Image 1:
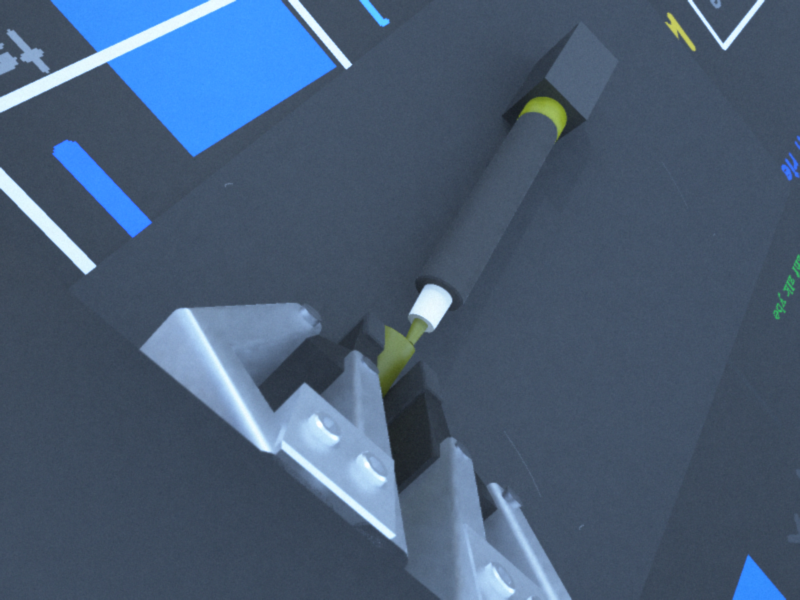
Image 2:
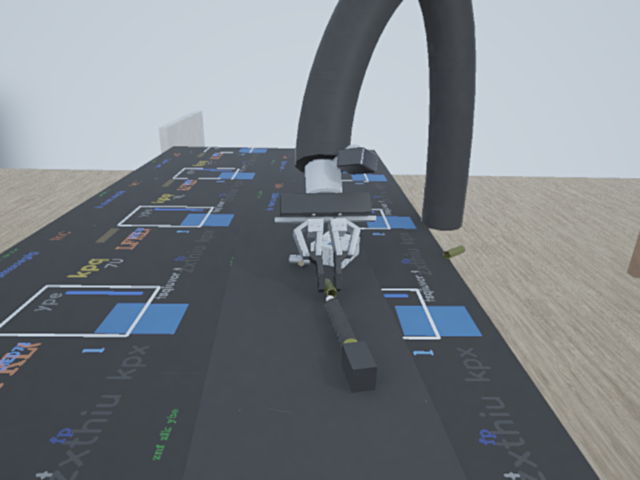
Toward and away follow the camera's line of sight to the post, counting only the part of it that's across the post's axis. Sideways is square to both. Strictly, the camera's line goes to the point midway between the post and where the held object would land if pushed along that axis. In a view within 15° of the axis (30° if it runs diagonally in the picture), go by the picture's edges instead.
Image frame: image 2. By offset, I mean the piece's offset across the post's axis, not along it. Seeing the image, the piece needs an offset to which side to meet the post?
The left
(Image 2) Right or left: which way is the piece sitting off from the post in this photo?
right
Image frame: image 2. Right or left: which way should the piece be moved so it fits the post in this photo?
left
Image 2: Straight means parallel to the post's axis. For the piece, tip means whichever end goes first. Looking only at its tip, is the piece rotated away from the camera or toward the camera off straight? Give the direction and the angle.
Toward the camera, 8°
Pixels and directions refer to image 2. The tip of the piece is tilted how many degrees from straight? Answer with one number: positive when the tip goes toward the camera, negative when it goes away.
+8°
